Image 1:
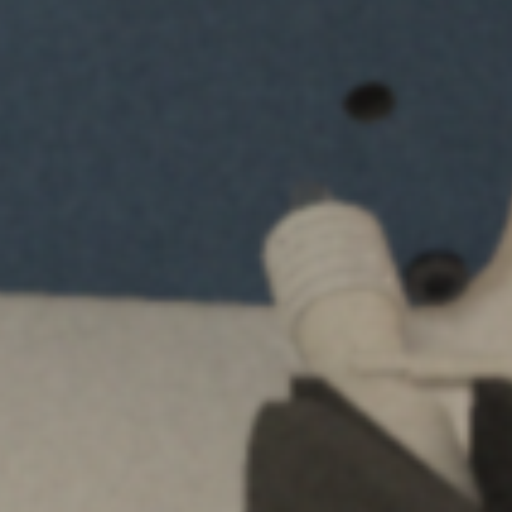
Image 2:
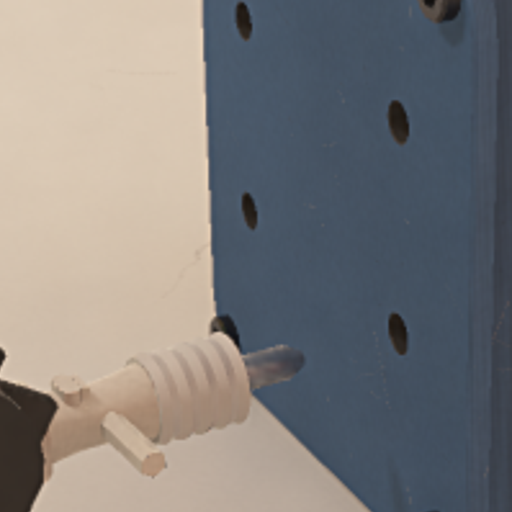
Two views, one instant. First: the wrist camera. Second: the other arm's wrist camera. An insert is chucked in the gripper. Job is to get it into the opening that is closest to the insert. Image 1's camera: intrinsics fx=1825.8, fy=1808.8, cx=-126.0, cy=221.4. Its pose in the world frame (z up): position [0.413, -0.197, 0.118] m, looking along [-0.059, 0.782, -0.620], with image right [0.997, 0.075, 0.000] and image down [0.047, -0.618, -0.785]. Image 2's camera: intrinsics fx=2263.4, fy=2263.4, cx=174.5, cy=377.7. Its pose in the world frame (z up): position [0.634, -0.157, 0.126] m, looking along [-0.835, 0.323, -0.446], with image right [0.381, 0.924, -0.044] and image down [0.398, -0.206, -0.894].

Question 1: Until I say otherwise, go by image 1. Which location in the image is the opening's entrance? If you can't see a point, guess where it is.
x=369, y=103

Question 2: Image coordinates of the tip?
x=304, y=187

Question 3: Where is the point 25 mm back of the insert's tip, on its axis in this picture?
x=365, y=385

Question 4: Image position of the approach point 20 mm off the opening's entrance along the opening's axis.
x=403, y=242

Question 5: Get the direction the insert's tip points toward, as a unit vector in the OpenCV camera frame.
[0.00, -0.62, 0.78]

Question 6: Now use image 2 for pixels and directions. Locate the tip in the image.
x=300, y=358

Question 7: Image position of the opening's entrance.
x=398, y=333

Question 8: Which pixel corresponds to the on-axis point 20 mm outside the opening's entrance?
x=219, y=373

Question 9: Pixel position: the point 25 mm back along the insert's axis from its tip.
x=83, y=417

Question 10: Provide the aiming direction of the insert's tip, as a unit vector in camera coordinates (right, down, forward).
[0.89, -0.24, 0.38]

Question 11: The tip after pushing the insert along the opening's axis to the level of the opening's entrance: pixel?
x=371, y=342

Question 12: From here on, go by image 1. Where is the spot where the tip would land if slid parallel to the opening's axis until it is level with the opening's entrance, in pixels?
x=294, y=132

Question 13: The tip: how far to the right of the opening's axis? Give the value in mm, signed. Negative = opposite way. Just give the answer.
-6.9

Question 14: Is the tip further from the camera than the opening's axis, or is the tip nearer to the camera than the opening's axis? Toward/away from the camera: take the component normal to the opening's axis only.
Further

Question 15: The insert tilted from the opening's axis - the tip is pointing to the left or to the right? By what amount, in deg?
Left, 4°

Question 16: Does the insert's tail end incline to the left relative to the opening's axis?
No

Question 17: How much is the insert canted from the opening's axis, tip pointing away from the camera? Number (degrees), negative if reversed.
-2

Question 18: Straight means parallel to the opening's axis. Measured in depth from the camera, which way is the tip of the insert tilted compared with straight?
Toward the camera
